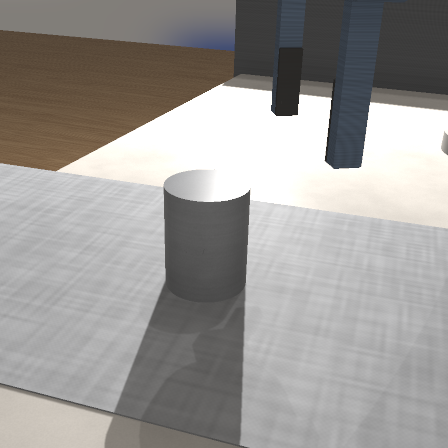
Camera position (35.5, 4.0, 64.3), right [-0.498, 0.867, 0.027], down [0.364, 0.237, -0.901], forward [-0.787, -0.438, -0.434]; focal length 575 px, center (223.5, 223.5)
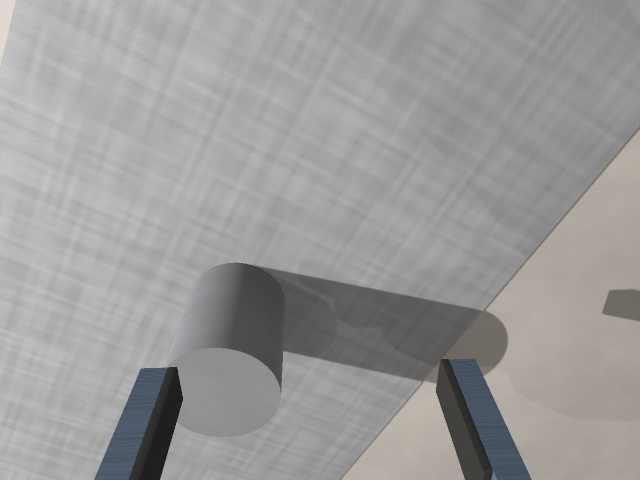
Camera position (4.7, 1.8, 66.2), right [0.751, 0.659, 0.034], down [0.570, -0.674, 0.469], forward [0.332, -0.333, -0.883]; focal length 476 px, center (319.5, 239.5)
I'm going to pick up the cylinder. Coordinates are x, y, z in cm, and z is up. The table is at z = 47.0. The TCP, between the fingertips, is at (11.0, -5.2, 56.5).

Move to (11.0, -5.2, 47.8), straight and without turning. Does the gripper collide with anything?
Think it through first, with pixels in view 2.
Path of the gripper's tip: (310, 378) to (306, 232)
Height above the table: 9.5 cm to 0.8 cm
Nothing is in the way.
Answer: No.
